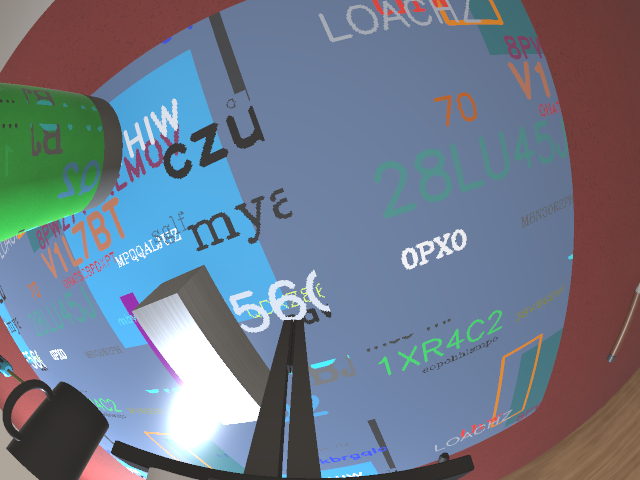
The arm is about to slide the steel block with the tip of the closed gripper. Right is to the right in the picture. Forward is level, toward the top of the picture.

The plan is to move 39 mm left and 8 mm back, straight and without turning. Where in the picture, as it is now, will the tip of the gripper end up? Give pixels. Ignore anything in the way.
[218, 333]

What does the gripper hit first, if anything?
The steel block

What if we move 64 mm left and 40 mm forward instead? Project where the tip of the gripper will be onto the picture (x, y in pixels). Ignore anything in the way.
[157, 243]

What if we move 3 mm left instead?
[288, 323]

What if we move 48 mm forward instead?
[289, 225]
